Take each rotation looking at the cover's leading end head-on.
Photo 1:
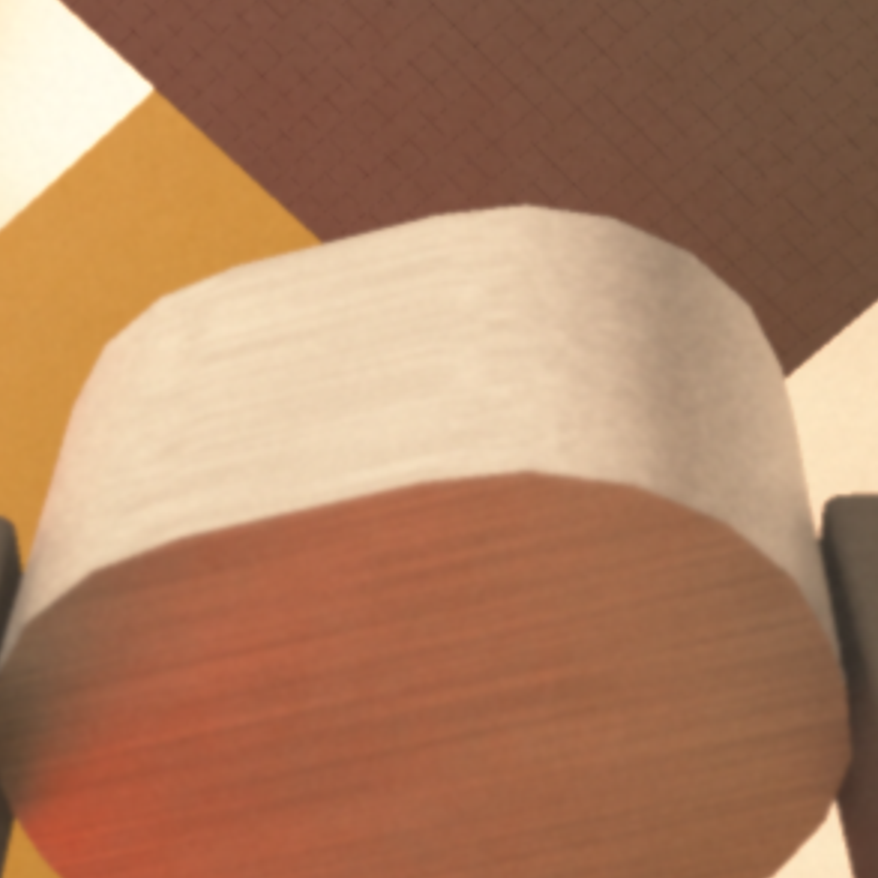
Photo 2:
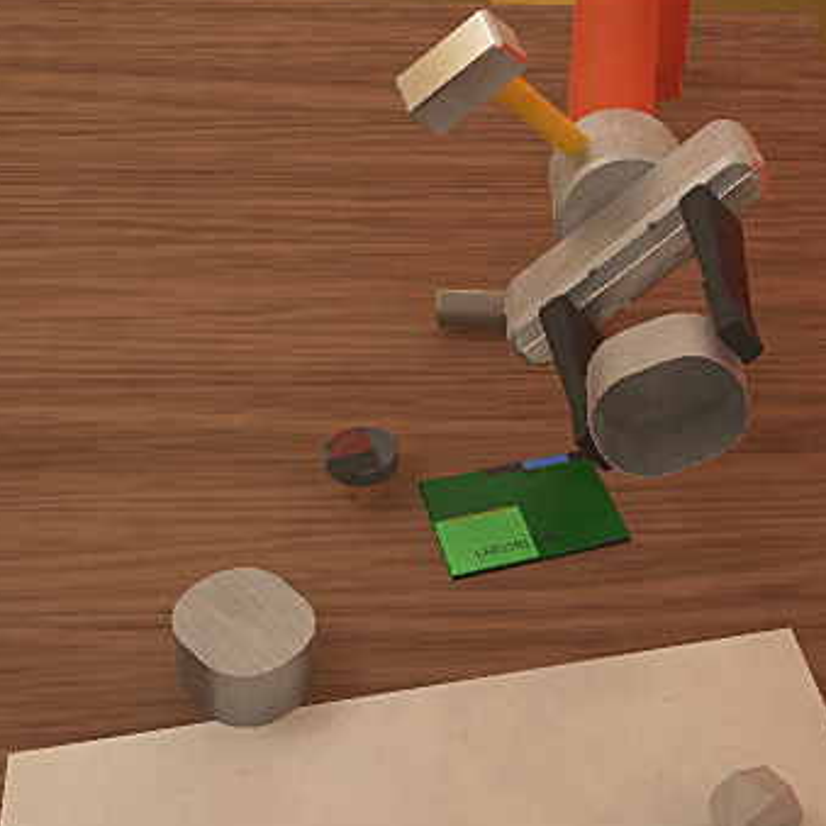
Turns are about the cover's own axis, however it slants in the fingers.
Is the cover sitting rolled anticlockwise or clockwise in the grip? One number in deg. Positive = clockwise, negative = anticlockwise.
+17
